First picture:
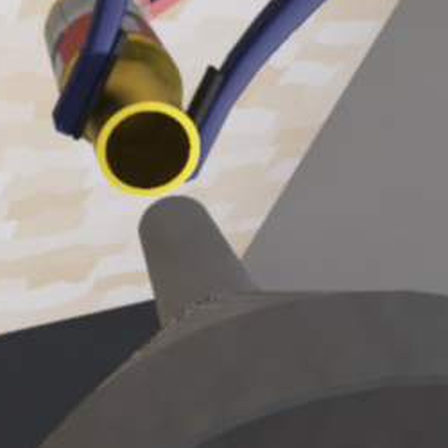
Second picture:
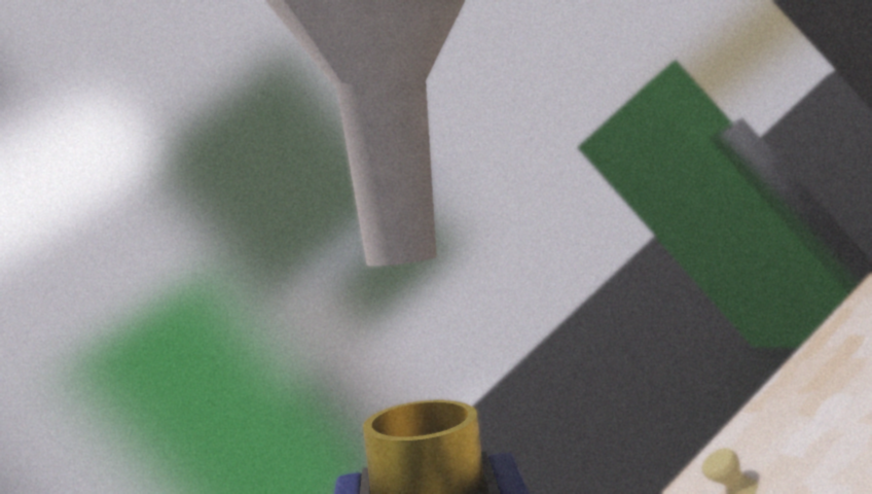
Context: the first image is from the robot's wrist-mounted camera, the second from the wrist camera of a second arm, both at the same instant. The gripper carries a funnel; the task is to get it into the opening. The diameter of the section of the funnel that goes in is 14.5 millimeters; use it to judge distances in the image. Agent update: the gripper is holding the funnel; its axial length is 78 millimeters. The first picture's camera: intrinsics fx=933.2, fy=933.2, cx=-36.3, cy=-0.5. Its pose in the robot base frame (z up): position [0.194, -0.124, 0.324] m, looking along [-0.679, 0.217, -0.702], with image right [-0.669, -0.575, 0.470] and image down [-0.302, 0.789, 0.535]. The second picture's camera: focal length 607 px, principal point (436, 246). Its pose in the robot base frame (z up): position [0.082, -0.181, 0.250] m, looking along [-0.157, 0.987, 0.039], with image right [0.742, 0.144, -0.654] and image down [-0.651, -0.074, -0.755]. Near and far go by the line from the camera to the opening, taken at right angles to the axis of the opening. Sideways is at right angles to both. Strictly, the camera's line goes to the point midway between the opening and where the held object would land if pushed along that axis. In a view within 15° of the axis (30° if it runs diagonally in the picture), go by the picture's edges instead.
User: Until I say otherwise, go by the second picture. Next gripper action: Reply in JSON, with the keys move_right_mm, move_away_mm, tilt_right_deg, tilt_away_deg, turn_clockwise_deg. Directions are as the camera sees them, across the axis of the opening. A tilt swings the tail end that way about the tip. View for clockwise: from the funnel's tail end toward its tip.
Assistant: {"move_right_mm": 0.0, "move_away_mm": -1.6, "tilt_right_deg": 0, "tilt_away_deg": 0, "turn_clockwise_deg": 0}
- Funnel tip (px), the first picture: (175, 228)
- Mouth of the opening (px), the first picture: (147, 150)
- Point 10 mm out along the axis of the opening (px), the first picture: (158, 174)
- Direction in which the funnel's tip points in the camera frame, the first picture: [0.00, -0.27, 0.96]
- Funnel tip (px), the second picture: (401, 261)
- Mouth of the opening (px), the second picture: (420, 418)
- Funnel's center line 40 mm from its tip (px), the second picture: (373, 14)
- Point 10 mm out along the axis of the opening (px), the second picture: (413, 358)
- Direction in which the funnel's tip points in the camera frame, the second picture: [0.11, 0.99, 0.06]
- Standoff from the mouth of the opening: 26.0 mm
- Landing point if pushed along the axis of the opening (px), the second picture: (419, 415)
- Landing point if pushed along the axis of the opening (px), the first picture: (144, 157)
